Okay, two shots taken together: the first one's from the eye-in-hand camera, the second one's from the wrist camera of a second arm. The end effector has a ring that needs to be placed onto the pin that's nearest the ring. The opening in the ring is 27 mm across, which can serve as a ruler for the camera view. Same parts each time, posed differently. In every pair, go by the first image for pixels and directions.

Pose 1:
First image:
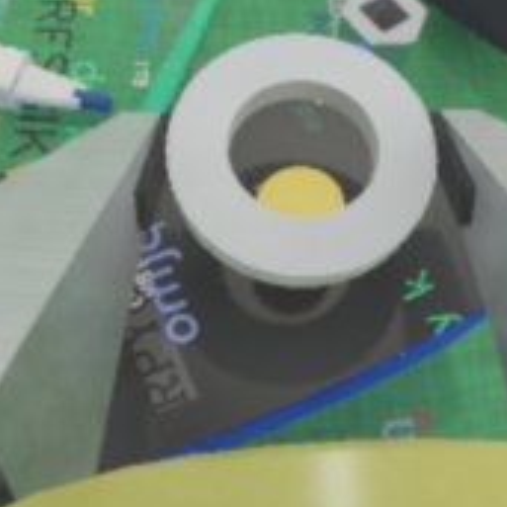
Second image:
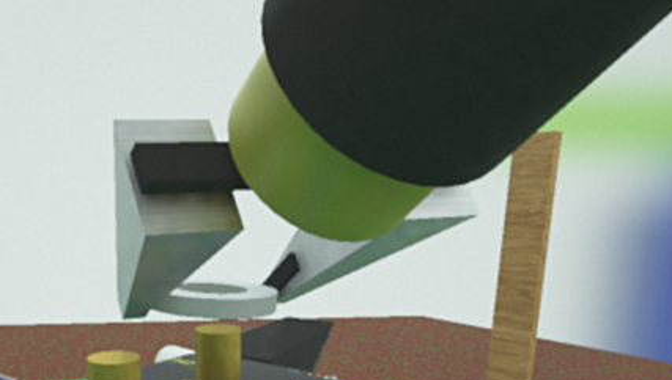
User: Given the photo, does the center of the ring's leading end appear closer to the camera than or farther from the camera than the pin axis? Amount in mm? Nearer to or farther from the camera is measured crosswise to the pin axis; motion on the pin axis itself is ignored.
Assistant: 6.2 mm farther
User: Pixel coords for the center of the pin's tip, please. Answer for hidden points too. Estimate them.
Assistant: (300, 206)
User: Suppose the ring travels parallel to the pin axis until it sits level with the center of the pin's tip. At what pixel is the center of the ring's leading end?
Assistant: (299, 176)

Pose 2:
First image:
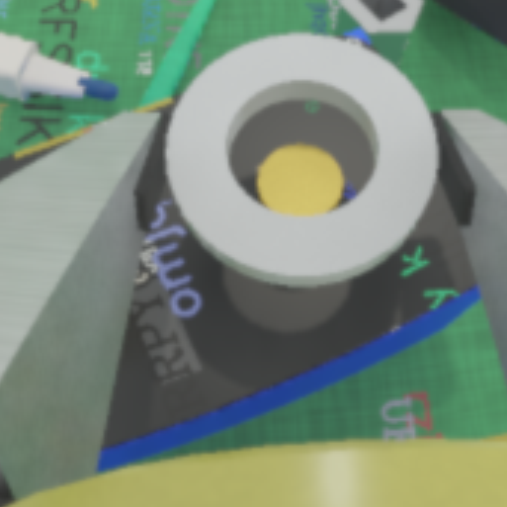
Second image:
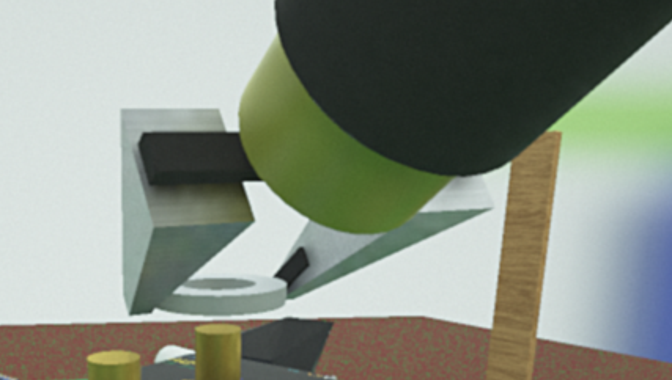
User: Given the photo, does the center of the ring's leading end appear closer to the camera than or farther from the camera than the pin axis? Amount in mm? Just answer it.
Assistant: 0.0 mm
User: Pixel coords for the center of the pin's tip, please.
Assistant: (300, 181)
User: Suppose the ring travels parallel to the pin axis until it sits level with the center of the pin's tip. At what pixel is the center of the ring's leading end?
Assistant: (300, 181)

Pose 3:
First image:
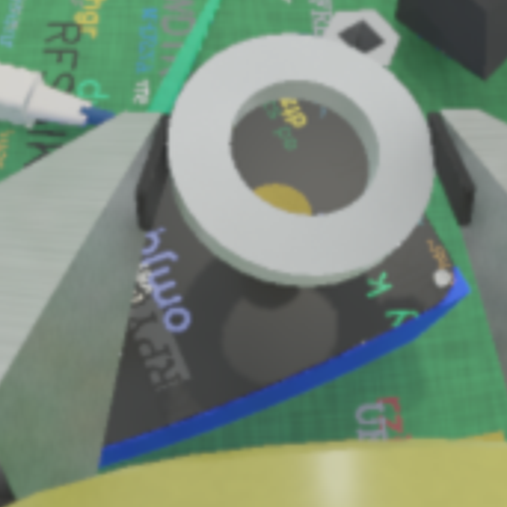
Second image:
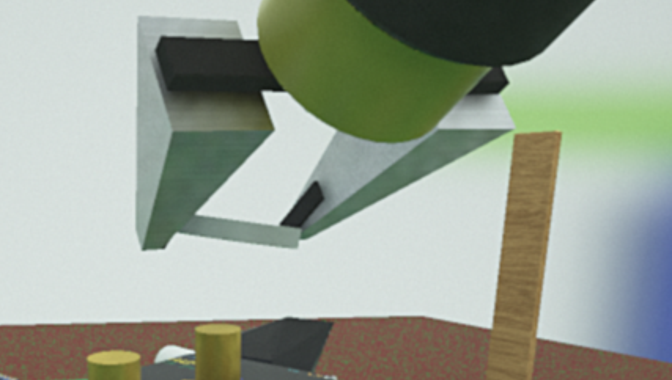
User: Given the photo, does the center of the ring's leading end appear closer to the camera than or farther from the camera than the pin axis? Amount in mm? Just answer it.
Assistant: 0.4 mm closer
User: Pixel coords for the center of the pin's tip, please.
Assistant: (275, 217)
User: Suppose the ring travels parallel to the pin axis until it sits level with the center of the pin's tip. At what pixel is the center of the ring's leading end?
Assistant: (295, 219)

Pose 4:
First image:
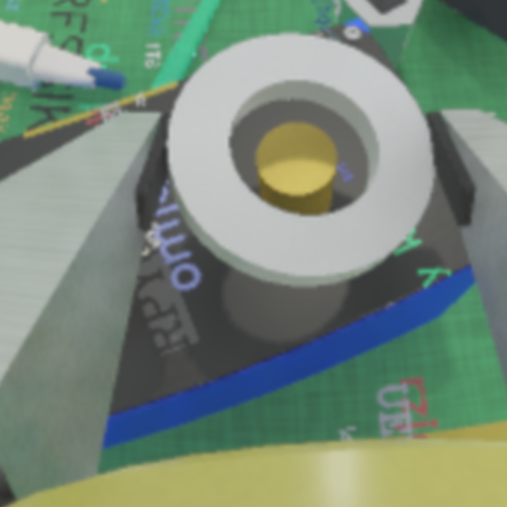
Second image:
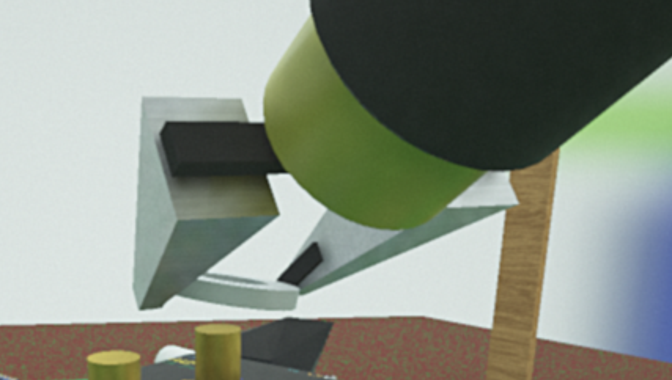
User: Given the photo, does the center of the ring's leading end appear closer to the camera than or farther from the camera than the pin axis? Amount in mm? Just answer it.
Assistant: 6.7 mm closer
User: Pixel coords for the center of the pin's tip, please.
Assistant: (296, 157)
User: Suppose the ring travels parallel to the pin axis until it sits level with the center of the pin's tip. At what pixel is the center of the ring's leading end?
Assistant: (297, 187)
